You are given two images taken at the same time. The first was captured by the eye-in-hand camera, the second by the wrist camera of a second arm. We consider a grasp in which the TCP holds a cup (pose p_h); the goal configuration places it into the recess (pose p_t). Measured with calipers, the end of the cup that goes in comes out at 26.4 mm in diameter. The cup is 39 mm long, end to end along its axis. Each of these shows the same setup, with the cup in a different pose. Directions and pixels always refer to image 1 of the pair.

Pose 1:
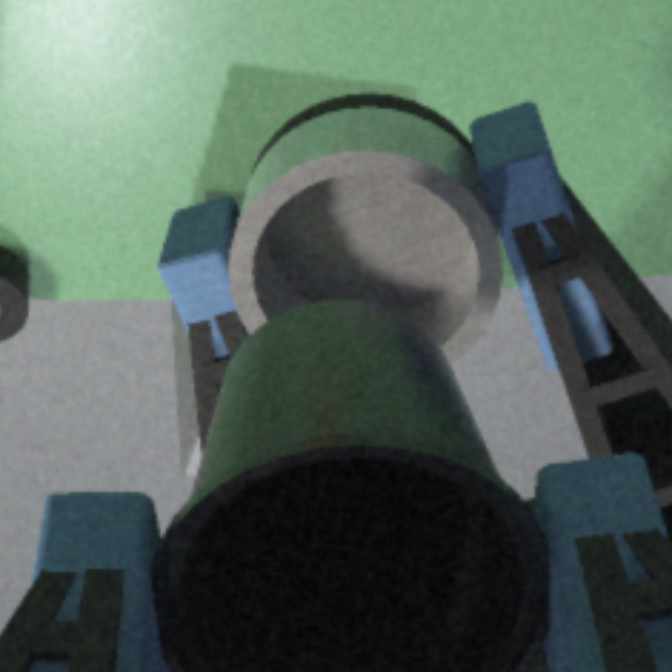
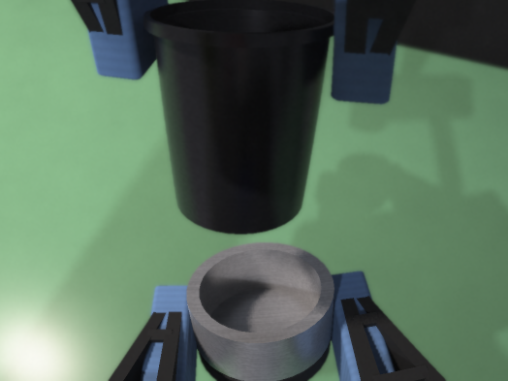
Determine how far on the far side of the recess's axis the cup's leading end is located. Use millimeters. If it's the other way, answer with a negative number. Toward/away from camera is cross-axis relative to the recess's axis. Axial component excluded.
2.1
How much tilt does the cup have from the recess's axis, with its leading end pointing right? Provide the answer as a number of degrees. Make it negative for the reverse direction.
-4.2
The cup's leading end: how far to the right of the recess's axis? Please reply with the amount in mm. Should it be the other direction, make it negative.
-2.1
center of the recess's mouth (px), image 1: (365, 275)
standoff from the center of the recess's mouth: 28.7 mm

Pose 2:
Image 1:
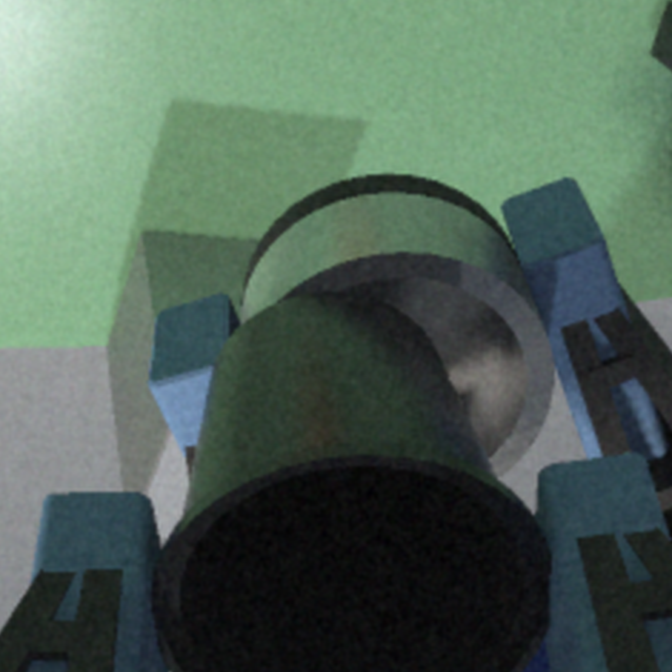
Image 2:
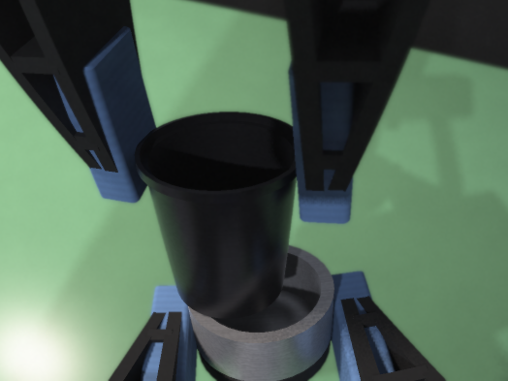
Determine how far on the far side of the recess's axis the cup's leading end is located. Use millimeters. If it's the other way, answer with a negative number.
-1.0
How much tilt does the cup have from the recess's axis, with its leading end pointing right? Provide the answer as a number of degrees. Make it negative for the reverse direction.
-2.0
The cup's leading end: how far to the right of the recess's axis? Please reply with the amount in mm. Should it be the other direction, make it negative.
-7.7
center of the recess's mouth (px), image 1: (396, 391)
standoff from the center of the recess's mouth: 0.6 mm

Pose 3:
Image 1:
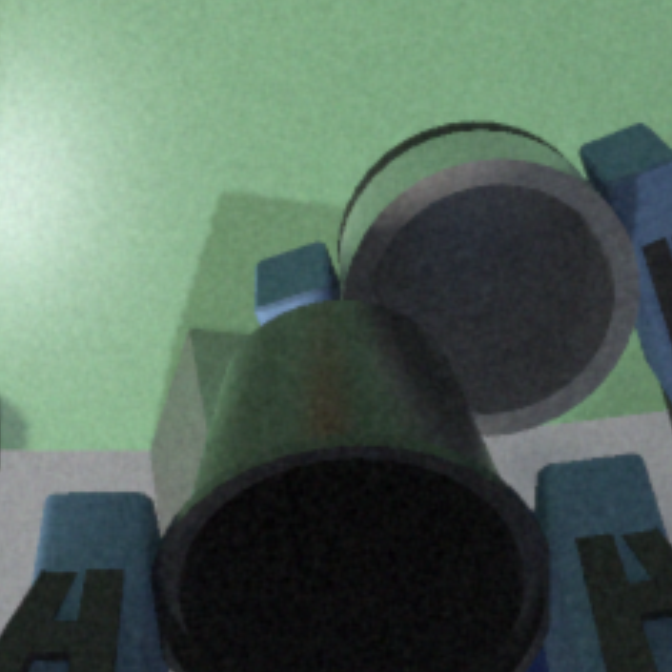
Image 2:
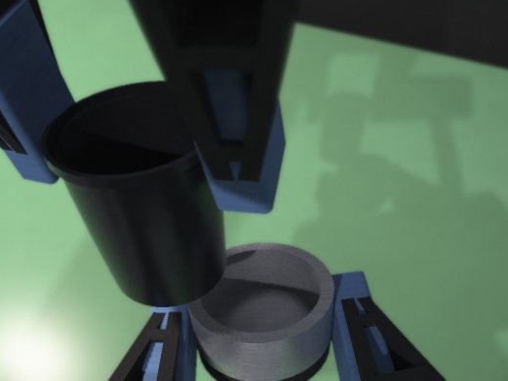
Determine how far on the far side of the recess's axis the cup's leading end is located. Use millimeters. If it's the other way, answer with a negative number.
3.5
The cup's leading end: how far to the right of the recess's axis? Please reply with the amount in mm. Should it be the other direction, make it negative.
-20.0
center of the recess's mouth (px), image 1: (493, 302)
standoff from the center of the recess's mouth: 10.8 mm

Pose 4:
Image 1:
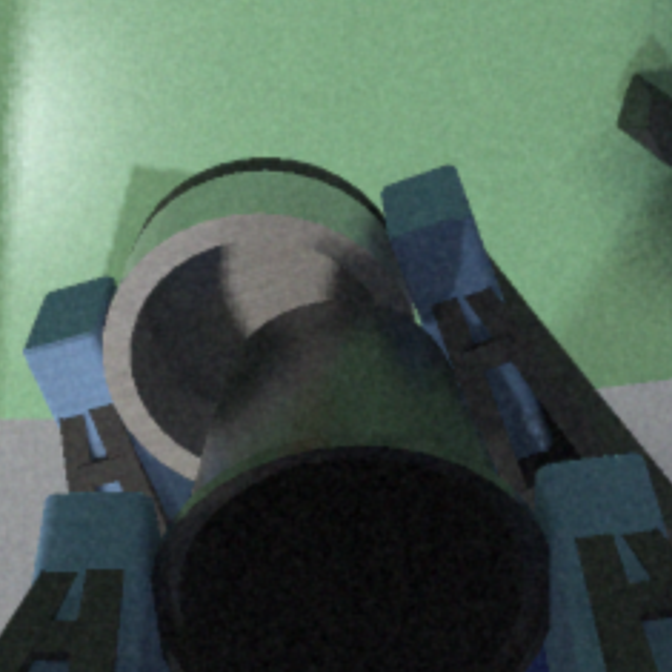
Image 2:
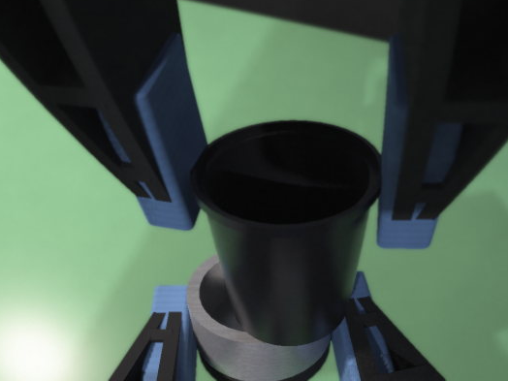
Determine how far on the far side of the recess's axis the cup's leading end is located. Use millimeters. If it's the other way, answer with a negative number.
4.3
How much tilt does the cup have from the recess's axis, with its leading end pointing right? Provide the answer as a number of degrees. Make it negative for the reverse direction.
-1.0
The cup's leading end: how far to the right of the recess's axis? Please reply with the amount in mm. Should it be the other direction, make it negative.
8.8
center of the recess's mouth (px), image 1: (261, 361)
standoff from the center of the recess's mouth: 1.8 mm

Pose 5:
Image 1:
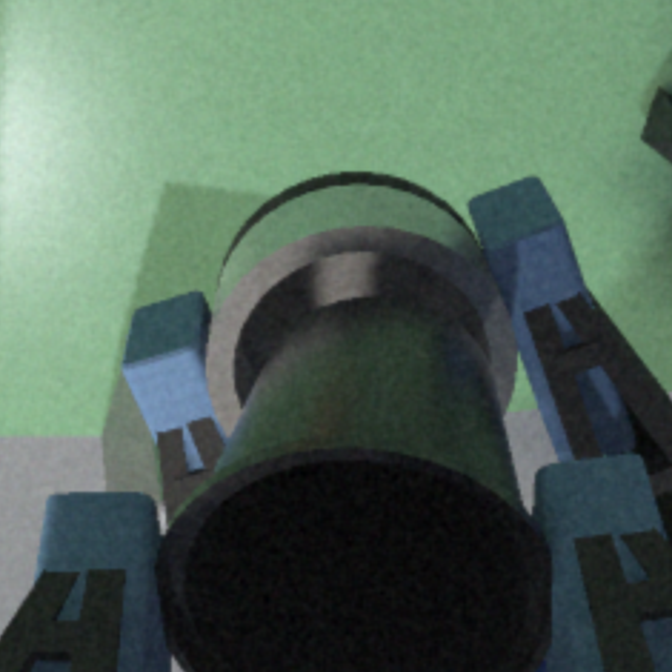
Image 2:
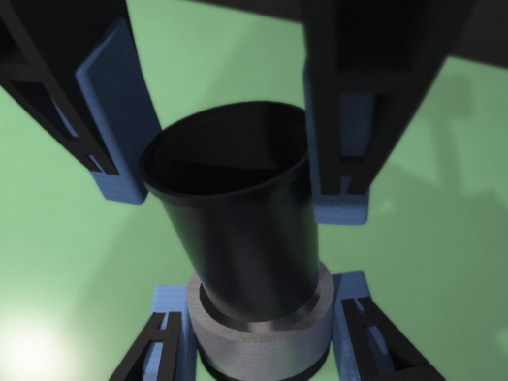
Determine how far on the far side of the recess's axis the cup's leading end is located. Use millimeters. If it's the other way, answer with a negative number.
1.7
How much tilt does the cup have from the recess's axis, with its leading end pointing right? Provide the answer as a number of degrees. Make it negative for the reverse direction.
6.6
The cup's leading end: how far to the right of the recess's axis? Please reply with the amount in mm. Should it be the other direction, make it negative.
1.3
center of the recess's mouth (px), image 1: (362, 370)
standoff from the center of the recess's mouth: 4.8 mm

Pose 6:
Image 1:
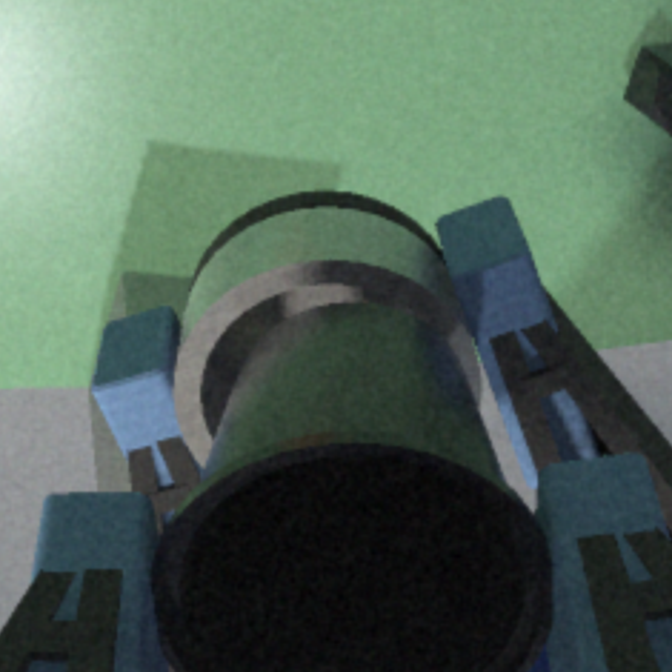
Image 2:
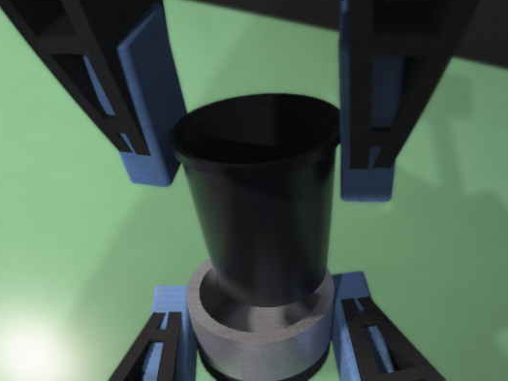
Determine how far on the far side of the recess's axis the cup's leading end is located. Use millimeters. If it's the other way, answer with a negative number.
-1.6
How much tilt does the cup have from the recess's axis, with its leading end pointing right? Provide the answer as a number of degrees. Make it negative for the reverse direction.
2.2
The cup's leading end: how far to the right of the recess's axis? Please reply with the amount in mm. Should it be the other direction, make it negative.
2.6
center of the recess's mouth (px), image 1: (328, 397)
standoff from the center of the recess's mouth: 5.4 mm
